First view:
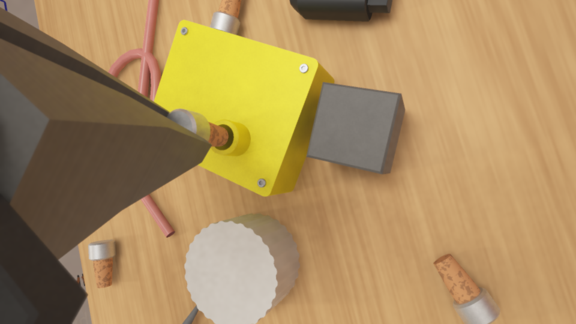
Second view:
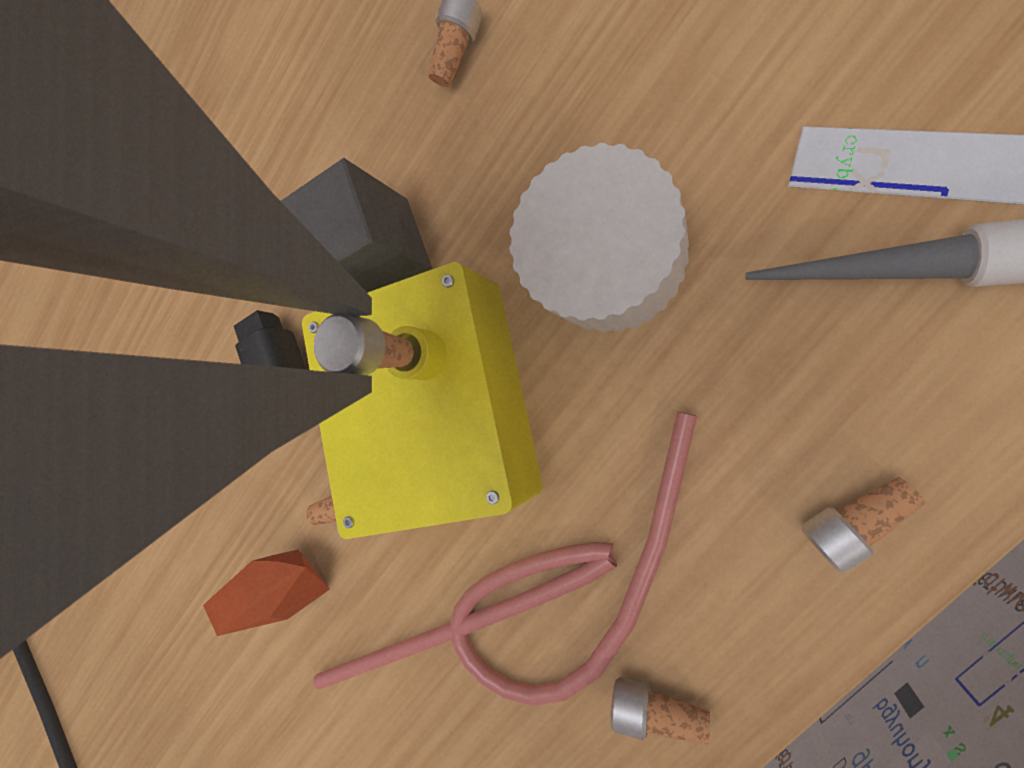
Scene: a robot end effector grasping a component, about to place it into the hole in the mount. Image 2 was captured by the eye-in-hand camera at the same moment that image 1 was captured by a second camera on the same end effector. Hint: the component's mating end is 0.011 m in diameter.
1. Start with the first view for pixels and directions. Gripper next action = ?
It's lined up and straight, so push it straight in.
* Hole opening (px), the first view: [222, 137]
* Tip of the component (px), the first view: [219, 136]
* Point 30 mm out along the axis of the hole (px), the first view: [177, 130]
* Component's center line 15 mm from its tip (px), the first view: [199, 133]
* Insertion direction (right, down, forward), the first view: [0.36, 0.02, 0.93]
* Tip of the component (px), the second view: [401, 352]
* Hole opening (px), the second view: [404, 352]
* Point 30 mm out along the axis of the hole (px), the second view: [336, 343]
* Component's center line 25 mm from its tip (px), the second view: [345, 345]
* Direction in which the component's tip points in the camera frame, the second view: [0.36, 0.02, 0.93]
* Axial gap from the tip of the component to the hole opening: 1.8 mm
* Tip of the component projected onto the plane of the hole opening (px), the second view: [404, 353]
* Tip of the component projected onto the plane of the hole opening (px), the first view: [222, 136]
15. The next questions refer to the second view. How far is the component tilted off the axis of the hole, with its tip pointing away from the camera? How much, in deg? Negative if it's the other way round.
0
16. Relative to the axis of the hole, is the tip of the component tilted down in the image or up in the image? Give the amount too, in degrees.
0 deg
